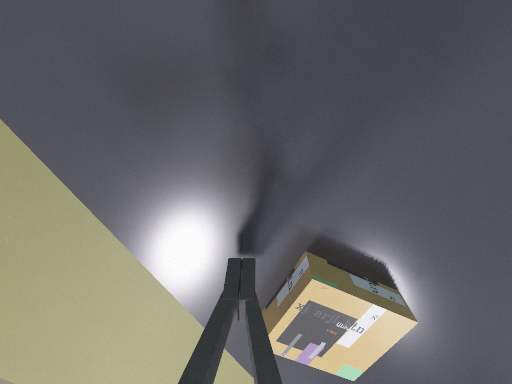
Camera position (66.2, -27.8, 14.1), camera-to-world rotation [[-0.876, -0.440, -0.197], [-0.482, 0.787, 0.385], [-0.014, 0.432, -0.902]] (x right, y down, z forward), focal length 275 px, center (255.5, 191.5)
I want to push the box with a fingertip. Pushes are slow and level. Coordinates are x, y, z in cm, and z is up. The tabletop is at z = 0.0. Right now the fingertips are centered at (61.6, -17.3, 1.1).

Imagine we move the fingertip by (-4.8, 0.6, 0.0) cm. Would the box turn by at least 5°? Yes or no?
No

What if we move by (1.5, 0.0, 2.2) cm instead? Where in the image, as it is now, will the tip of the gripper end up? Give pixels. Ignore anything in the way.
(214, 286)
